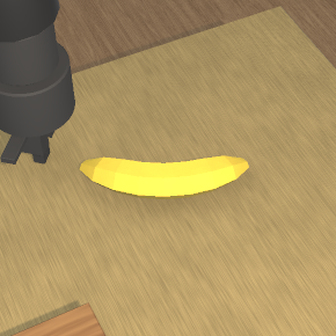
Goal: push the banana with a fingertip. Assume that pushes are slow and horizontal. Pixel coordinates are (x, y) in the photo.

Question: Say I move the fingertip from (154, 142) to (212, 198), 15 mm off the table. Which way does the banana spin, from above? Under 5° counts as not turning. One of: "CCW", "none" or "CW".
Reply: CW
